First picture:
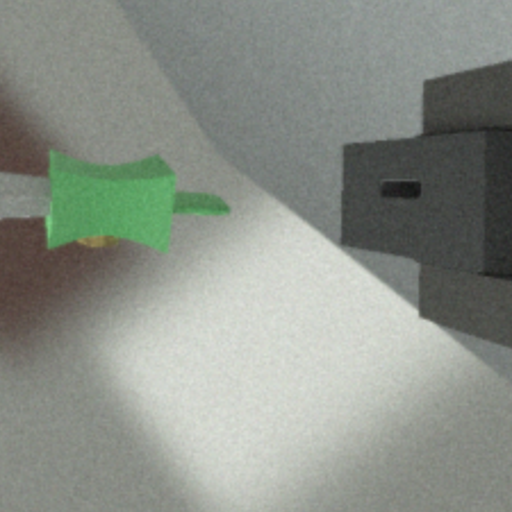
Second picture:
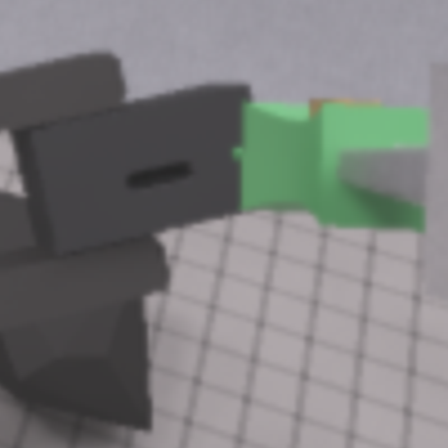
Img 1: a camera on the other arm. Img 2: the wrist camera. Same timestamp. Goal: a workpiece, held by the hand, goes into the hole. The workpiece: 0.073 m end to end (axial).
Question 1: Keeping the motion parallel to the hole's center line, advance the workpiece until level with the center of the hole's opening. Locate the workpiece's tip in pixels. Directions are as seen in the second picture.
[185, 144]
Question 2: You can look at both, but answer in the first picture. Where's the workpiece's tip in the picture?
[223, 204]
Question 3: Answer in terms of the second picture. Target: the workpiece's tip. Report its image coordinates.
[259, 154]
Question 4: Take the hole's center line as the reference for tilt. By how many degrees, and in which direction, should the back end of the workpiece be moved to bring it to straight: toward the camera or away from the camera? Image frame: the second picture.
2.3°, toward the camera
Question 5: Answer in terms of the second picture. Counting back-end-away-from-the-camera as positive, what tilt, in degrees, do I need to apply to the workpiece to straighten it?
-2.3 degrees
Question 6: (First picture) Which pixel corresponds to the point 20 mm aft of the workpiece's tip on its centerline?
[110, 199]
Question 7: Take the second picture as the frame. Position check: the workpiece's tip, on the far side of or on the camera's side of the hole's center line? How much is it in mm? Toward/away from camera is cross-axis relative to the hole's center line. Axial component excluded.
3 mm to the far side
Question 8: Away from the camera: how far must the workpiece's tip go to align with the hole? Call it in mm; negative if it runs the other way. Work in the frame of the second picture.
-3
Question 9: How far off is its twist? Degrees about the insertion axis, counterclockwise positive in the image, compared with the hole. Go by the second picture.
-16.2
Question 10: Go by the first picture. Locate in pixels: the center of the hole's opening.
[399, 188]
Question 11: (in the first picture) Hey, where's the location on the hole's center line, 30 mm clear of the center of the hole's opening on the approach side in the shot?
[227, 181]
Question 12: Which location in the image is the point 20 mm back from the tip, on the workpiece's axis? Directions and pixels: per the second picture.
[335, 162]
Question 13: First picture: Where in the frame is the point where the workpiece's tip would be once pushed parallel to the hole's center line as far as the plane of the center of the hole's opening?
[379, 211]
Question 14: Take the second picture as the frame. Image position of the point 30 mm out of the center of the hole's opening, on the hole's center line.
[233, 193]
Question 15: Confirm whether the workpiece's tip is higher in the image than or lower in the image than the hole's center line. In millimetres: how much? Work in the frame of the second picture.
6 mm higher
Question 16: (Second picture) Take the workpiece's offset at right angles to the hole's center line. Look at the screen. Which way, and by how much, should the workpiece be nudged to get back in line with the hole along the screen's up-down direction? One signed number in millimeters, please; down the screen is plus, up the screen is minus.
+6 mm
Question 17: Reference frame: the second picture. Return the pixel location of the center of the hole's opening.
[159, 176]
